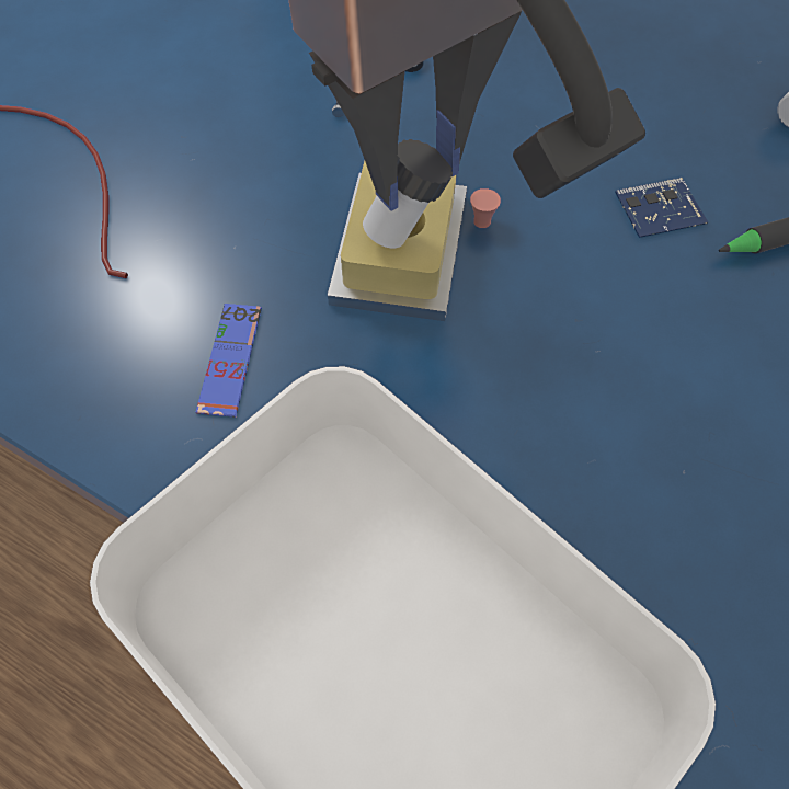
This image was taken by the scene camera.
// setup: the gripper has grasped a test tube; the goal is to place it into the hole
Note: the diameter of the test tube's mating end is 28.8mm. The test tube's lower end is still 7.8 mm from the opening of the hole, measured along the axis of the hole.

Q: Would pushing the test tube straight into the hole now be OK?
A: Not yet. Swing the test tube's top 25° left and 8° closer to the camera, pivoting on its tip. Shift the test tube 11.6 mm right and 16.8 mm farther from the camera. Then guide it straight in.
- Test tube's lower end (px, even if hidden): [383, 231]
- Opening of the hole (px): [401, 220]
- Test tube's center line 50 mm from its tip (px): [419, 170]
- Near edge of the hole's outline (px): [402, 238]
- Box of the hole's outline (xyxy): [378, 202, 425, 238]
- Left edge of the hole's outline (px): [378, 220]
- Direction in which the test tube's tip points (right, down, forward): [-0.42, 0.56, 0.72]
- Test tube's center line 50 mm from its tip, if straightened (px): [382, 172]
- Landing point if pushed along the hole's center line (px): [383, 240]
